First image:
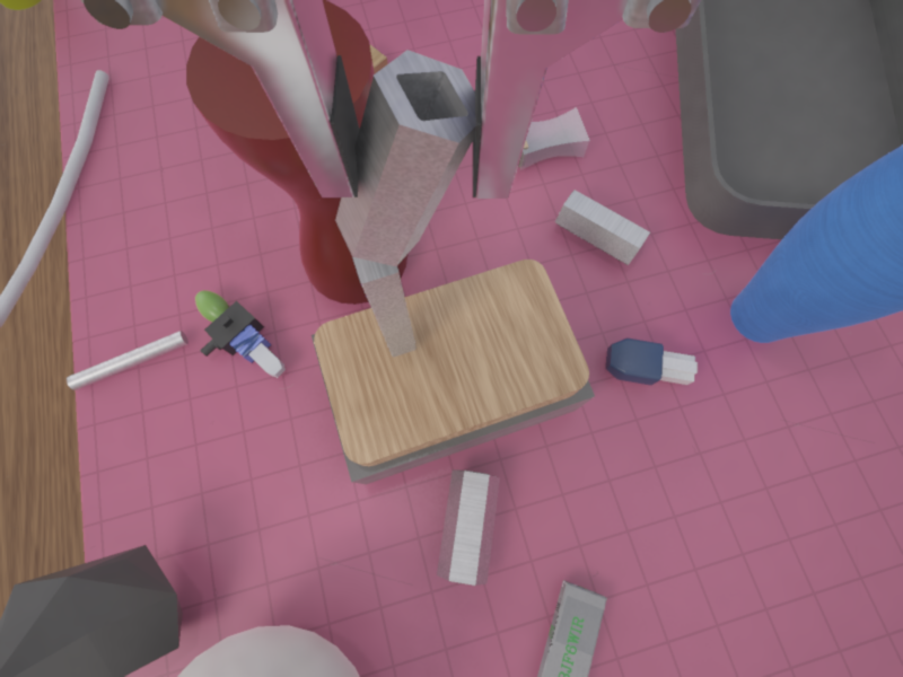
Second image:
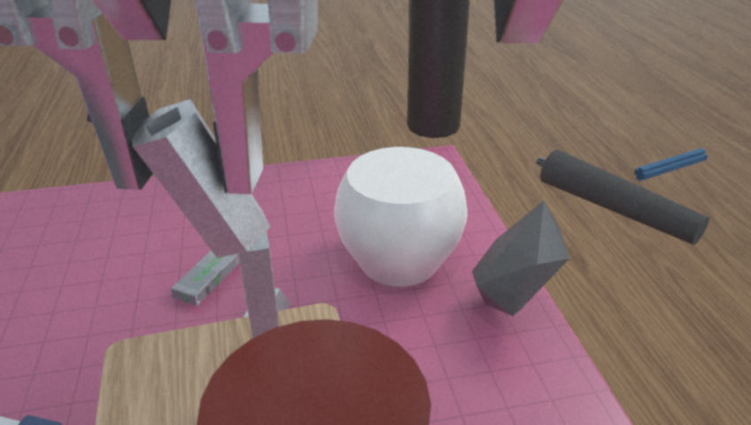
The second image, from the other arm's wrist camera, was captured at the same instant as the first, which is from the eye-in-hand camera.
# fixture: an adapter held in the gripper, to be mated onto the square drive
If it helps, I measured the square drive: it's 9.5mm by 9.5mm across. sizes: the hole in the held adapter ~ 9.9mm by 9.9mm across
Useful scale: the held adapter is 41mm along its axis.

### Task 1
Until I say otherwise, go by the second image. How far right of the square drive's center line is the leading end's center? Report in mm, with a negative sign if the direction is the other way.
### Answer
-3.0
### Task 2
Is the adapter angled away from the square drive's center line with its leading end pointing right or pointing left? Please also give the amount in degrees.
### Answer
right, 21°
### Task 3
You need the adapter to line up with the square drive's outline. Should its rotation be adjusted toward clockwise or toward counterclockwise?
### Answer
It should be adjusted toward clockwise.
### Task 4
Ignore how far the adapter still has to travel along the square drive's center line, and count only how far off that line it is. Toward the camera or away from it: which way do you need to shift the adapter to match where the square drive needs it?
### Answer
Away
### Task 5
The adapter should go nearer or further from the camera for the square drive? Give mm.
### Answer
Further, 4.0 mm.
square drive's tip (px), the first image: (374, 261)
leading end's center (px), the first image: (378, 231)
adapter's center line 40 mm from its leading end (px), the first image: (431, 98)
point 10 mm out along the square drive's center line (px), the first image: (368, 241)
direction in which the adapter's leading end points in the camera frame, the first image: [-0.35, 0.38, 0.86]
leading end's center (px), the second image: (240, 234)
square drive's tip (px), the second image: (252, 241)
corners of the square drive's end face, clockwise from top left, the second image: (235, 234), (266, 229), (269, 248), (237, 253)
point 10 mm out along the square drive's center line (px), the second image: (248, 214)
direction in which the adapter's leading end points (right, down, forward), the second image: [0.36, 0.72, 0.59]
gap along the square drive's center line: 6.1 mm
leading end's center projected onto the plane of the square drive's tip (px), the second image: (243, 250)
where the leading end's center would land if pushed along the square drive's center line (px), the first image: (381, 243)
